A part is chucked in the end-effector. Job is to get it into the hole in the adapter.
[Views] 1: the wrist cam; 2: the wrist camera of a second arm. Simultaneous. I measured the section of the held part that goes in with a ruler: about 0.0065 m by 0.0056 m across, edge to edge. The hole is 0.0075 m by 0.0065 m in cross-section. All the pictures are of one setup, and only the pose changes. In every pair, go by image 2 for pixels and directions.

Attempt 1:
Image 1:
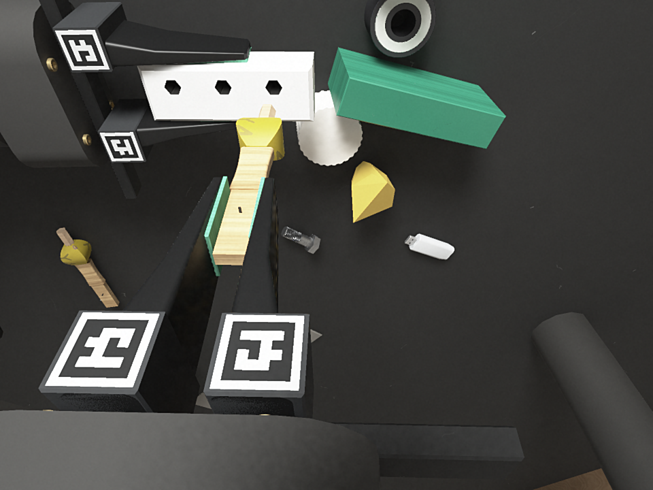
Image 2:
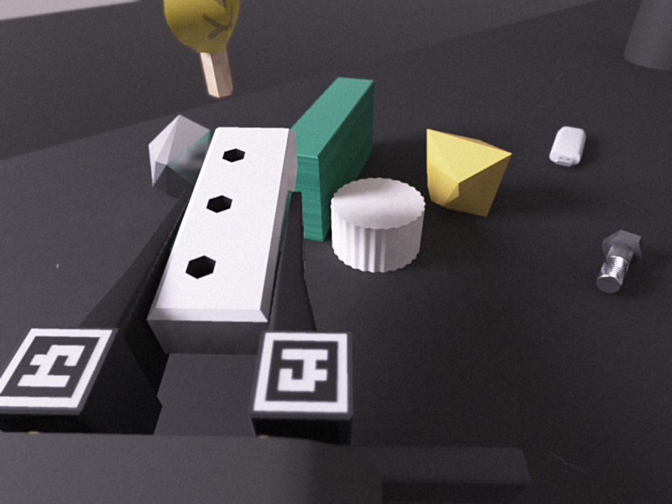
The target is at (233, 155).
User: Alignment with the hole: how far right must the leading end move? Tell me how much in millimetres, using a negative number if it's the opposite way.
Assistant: 0.0
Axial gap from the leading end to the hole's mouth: 20.0 mm

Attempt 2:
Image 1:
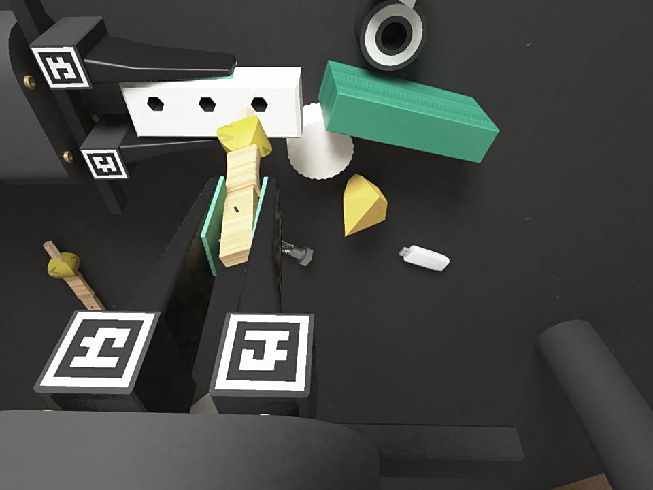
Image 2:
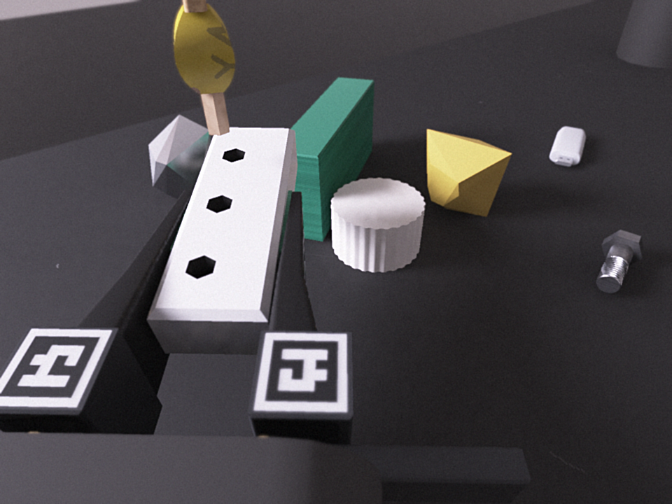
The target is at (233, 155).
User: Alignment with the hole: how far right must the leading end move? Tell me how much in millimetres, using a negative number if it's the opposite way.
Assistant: 2.6
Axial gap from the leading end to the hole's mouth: 10.4 mm

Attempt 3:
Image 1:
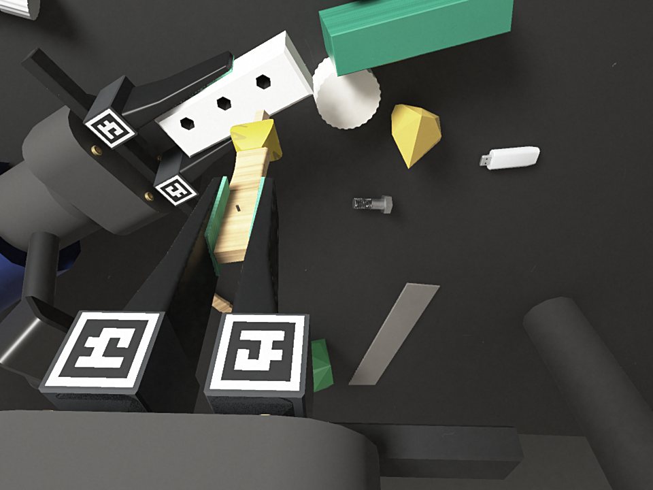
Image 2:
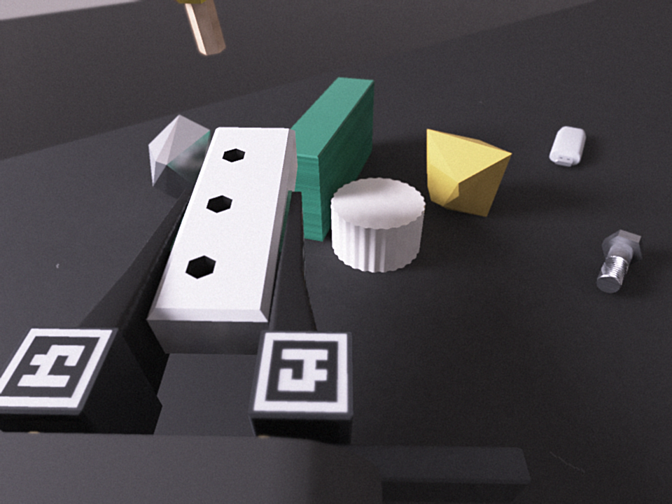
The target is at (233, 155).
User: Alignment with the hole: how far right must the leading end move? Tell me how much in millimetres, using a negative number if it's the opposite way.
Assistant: 0.0
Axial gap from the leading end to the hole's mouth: 30.2 mm

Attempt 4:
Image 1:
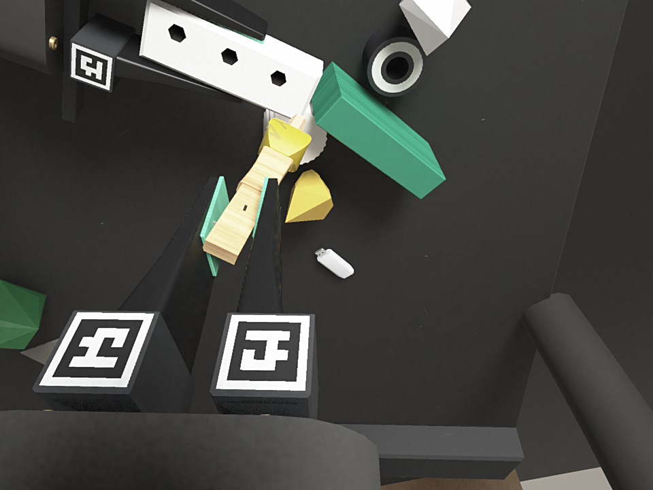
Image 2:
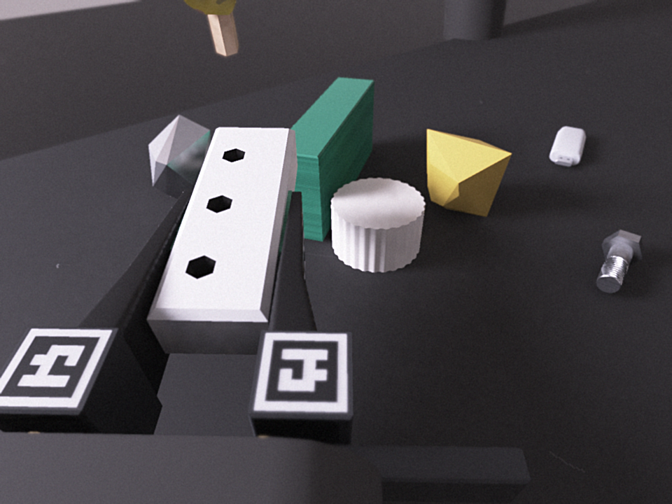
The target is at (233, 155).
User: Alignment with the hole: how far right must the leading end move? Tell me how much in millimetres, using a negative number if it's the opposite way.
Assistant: -3.7
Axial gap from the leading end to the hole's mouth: 26.1 mm

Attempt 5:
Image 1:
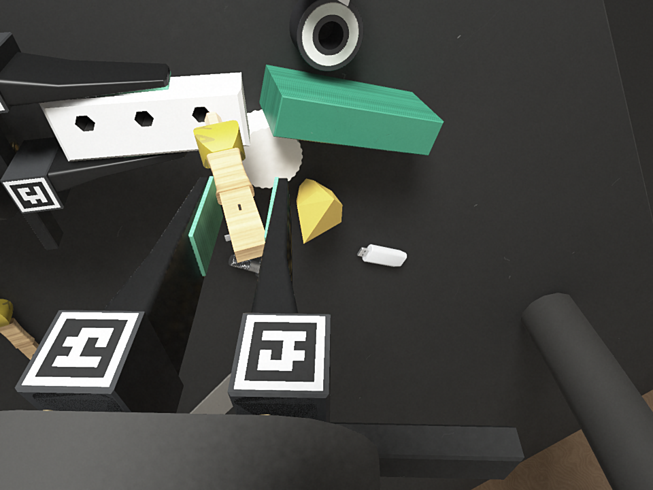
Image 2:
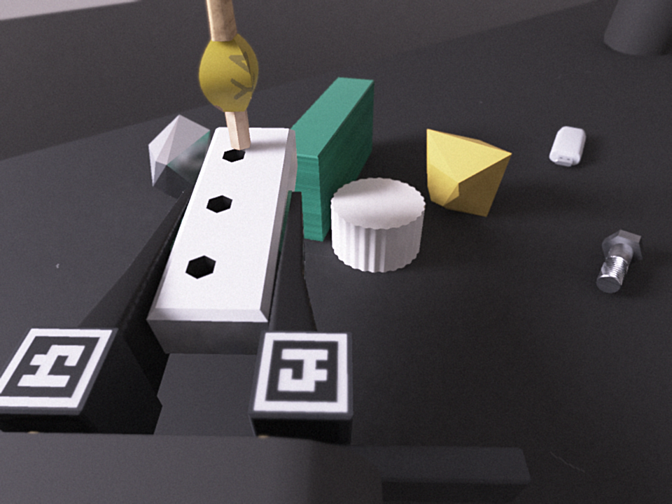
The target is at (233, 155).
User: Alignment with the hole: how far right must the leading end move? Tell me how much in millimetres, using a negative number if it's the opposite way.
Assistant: -2.7
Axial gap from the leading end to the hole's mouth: 0.7 mm

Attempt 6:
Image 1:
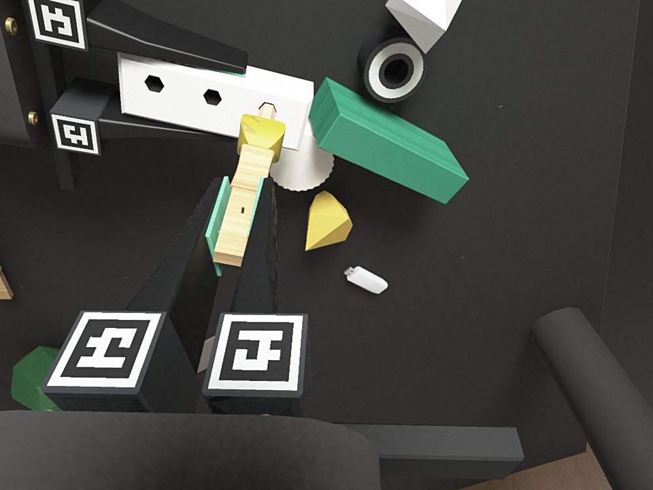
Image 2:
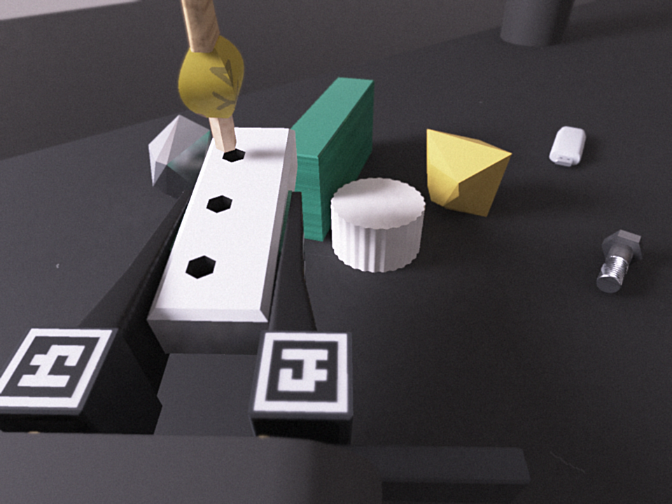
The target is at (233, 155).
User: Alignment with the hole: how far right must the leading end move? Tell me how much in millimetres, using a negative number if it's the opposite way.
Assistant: 1.5
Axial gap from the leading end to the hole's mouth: 3.1 mm
